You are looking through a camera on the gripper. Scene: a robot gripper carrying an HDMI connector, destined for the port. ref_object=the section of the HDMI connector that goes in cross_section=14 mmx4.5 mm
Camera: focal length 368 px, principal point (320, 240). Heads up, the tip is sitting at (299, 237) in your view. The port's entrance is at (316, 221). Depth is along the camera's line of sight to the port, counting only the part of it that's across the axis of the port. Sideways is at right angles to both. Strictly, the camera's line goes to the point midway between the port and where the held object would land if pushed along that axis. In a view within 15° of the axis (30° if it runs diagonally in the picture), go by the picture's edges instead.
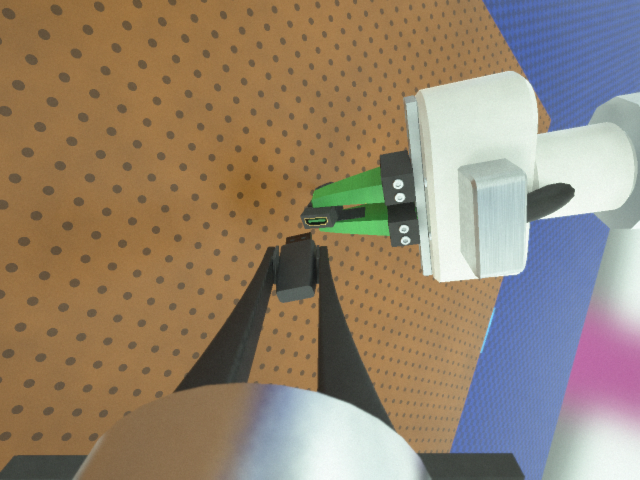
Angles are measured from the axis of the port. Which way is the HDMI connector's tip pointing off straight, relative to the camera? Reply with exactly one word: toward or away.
away

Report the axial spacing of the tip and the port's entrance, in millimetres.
22.2 mm

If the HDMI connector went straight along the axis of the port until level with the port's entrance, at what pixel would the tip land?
(313, 215)

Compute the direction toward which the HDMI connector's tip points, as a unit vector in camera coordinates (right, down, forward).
[0.00, -0.61, 0.79]

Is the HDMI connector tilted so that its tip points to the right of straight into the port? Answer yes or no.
no

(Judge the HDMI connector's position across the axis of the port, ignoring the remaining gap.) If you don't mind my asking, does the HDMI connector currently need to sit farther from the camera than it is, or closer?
farther

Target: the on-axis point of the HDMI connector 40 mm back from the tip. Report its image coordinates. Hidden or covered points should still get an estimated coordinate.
(295, 289)
